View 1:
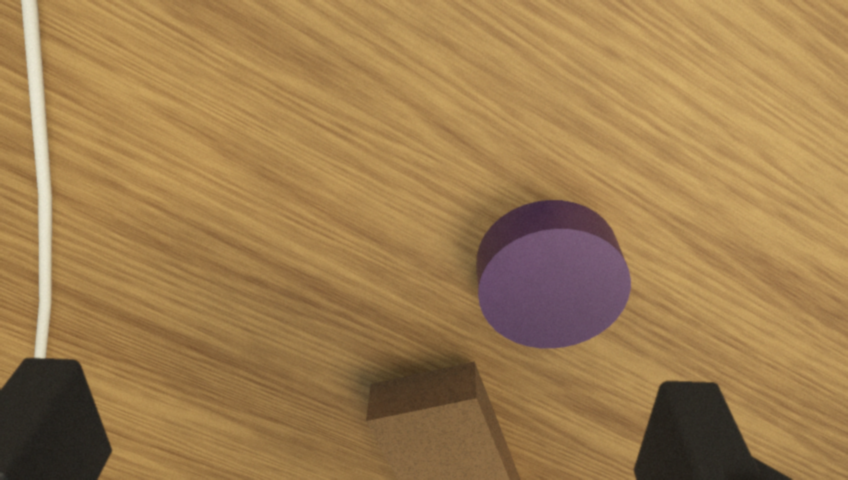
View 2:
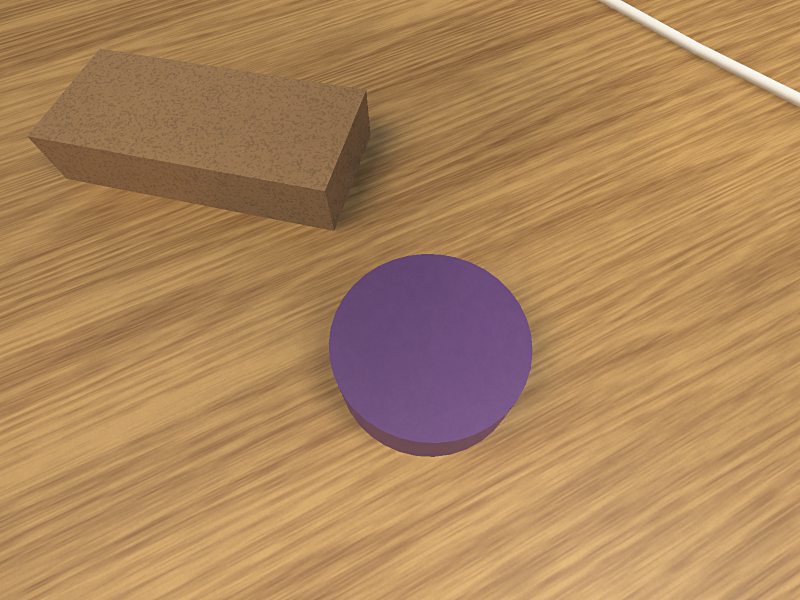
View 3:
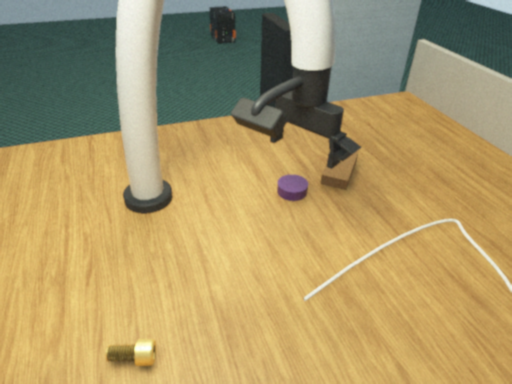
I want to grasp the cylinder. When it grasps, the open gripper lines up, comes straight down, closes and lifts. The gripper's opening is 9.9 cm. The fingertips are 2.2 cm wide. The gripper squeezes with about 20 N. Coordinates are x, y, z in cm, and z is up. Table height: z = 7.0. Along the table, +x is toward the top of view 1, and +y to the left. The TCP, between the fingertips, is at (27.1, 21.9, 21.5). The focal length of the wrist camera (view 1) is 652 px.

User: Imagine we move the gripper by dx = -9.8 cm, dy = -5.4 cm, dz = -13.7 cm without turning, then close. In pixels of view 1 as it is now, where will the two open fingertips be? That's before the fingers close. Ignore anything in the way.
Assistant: (421, 326) and (647, 334)

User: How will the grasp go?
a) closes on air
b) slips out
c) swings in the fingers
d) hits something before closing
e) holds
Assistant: b

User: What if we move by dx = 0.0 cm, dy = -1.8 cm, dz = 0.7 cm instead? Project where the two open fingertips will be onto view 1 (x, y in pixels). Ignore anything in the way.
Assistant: (184, 440) and (761, 461)
